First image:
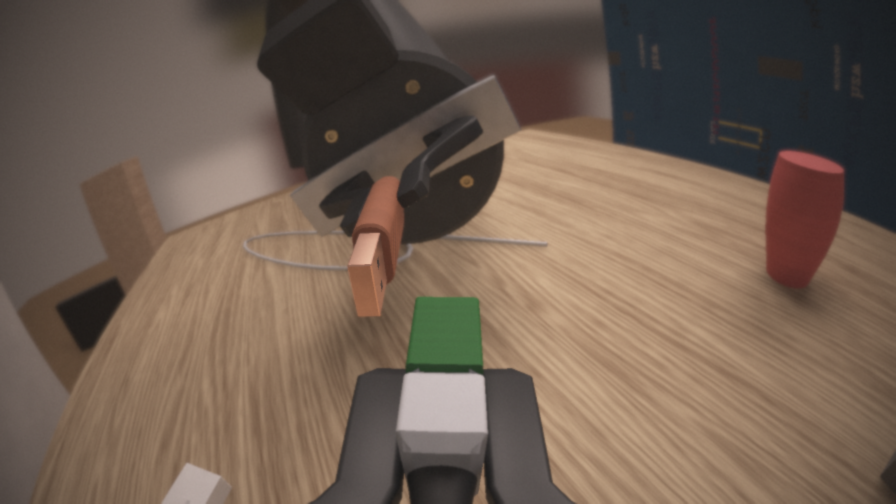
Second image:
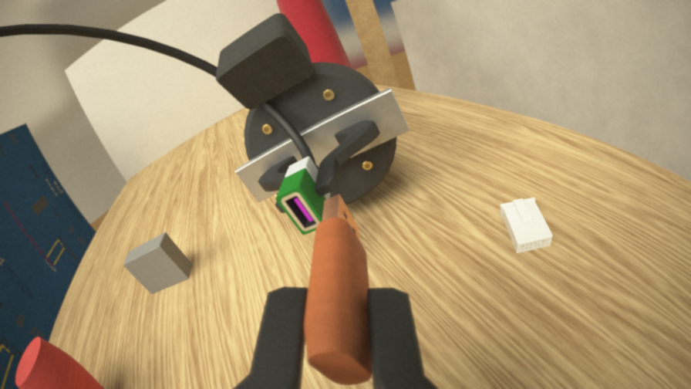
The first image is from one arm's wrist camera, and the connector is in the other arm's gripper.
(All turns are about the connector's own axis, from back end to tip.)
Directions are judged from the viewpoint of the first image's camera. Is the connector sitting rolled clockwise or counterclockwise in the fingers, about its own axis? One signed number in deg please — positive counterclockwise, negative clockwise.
-27

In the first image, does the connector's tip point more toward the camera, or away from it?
Toward
